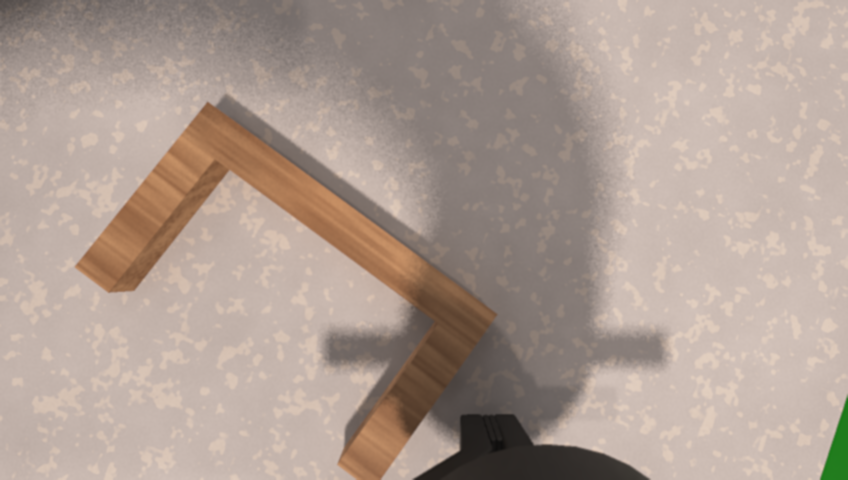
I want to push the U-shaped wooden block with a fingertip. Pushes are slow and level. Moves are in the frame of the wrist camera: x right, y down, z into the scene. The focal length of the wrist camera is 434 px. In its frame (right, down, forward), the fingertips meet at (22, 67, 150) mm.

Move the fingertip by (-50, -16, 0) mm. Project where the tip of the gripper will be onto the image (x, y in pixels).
(343, 385)

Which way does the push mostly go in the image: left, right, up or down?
left

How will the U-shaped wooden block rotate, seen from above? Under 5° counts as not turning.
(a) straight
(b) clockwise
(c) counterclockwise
b

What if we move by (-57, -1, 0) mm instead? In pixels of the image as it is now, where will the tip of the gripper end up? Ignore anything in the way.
(323, 430)

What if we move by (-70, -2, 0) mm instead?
(285, 428)

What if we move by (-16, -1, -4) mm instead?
(440, 435)
